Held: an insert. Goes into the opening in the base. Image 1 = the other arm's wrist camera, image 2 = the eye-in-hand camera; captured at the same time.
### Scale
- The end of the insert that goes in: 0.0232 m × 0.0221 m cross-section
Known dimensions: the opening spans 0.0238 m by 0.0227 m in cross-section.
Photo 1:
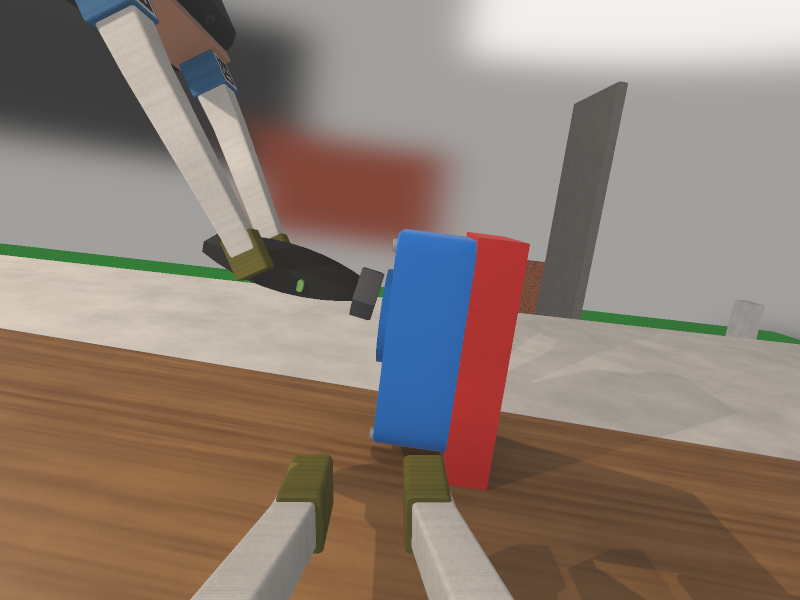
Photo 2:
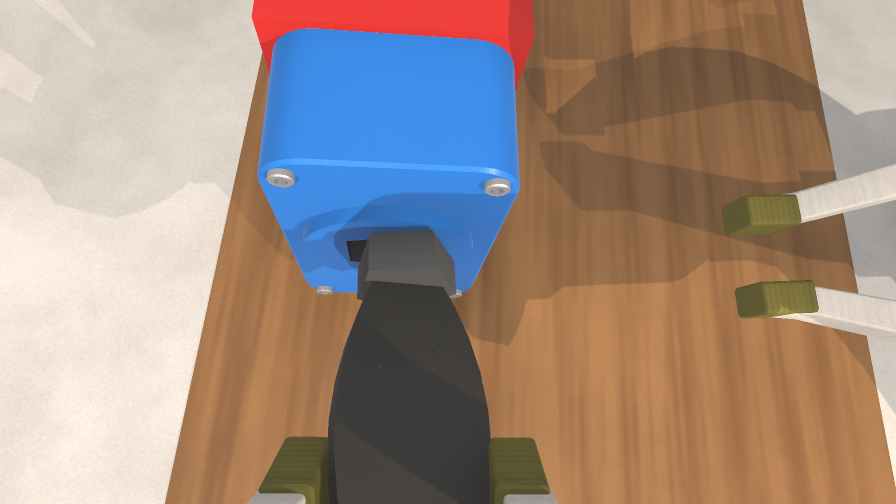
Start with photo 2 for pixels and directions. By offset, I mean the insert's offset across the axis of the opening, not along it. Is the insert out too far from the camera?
No

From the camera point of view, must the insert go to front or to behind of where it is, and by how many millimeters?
To behind, 9.5 mm

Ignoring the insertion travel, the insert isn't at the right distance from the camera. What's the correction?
Move it farther from the camera.

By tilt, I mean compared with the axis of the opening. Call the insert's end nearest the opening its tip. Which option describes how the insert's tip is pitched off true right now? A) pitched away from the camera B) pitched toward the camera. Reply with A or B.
A

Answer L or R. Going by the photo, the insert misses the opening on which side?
R

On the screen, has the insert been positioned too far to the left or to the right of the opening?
It has been positioned too far to the right.

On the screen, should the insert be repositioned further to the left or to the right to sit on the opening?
It should be repositioned further to the left.

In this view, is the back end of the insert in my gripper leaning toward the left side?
No

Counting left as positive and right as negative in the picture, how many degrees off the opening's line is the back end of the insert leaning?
-2.2°

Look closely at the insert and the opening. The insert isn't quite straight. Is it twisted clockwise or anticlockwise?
clockwise

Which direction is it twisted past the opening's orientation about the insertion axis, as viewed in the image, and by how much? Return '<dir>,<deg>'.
clockwise,12.1

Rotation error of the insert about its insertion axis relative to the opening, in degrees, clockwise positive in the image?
+12.1
